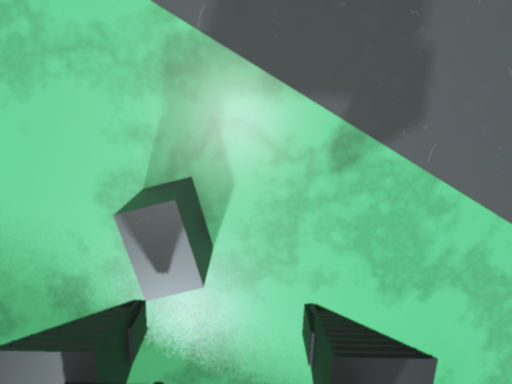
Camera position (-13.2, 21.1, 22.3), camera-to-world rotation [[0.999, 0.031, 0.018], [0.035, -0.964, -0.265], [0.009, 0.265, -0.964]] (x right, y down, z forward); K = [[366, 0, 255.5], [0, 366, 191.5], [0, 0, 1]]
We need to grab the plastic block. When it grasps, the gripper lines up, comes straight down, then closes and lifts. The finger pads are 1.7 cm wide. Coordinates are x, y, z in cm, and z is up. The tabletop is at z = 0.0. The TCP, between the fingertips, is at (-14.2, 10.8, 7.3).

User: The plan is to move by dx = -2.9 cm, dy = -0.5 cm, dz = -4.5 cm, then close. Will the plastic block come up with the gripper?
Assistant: Yes.
